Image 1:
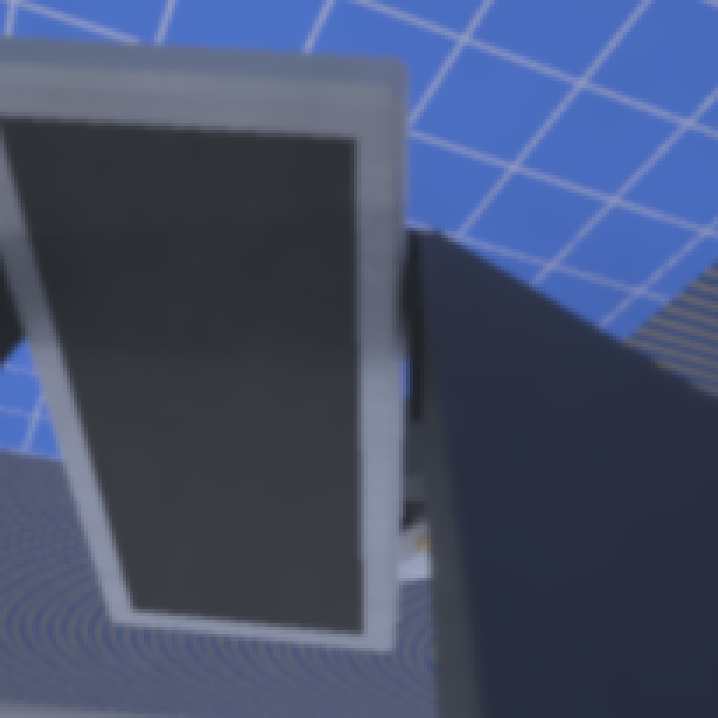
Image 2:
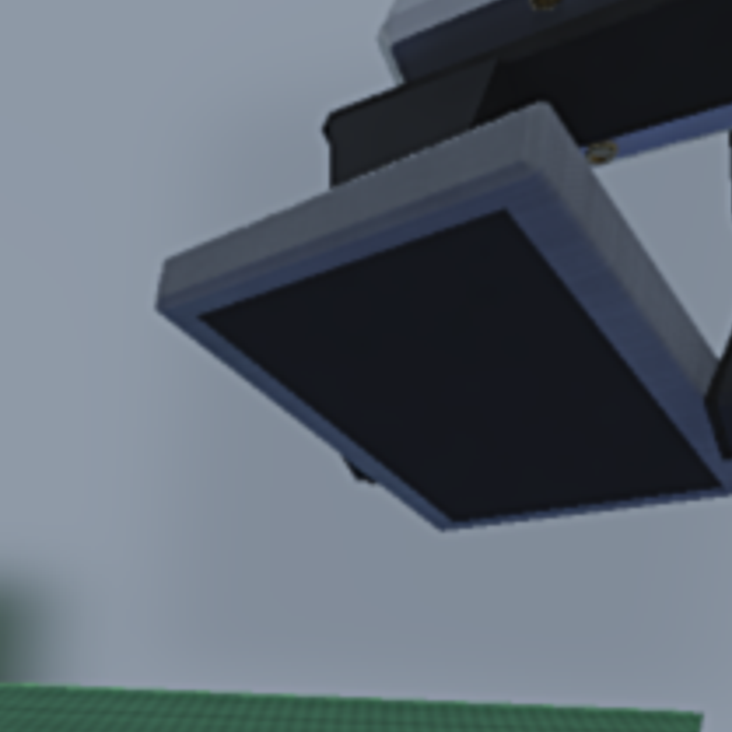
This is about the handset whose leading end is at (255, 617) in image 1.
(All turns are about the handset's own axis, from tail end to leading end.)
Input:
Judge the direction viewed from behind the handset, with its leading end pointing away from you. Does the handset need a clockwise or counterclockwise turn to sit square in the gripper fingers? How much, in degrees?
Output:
counterclockwise, 6.7 deg

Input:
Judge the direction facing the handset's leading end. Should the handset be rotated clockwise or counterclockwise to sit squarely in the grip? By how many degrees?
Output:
clockwise, 6.7 deg

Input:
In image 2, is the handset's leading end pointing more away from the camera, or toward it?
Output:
toward
